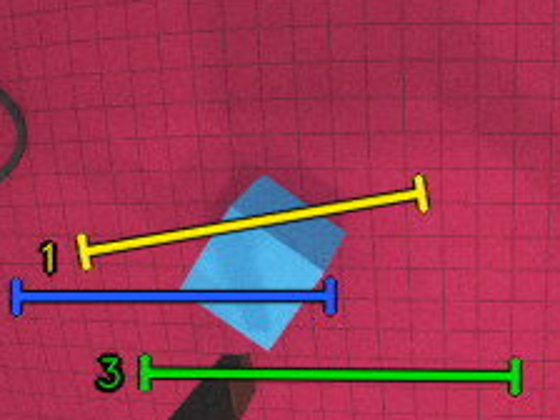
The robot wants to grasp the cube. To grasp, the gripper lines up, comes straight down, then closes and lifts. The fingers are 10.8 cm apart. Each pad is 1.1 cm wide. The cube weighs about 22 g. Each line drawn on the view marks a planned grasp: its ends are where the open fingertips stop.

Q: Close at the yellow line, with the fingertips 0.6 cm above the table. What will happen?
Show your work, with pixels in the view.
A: Open fingertips: (83, 252) and (421, 193)
Way in: clear.
The fingers overlap it by 2.3 cm from their tips.
They meet a corner or a slope.
That's too steep for friction to hold.
Answer: It slips out as the fingers close.
